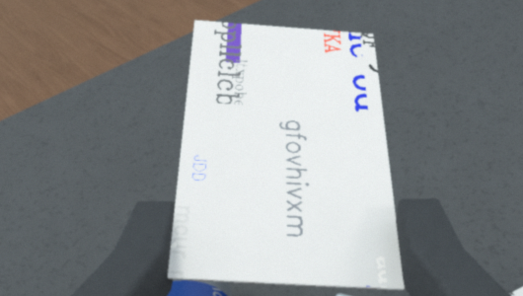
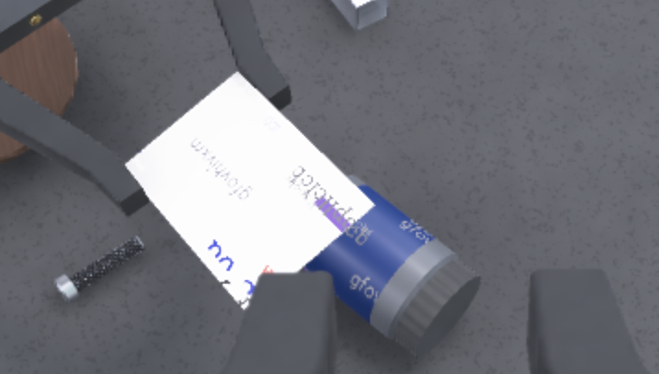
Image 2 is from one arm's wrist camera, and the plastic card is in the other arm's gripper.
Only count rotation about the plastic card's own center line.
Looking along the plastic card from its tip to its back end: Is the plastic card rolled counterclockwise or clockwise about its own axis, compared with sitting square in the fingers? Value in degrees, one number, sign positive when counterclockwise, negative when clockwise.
7
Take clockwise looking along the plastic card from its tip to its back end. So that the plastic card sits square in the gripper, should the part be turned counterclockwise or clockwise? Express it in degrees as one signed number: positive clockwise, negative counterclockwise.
7
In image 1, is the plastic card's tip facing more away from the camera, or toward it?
away
